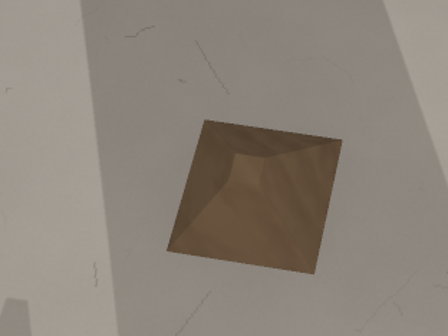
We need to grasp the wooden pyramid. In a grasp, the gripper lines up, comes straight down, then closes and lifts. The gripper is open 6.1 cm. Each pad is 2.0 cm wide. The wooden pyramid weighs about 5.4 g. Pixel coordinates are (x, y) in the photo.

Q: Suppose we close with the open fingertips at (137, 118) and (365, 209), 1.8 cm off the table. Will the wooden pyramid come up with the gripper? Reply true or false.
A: false
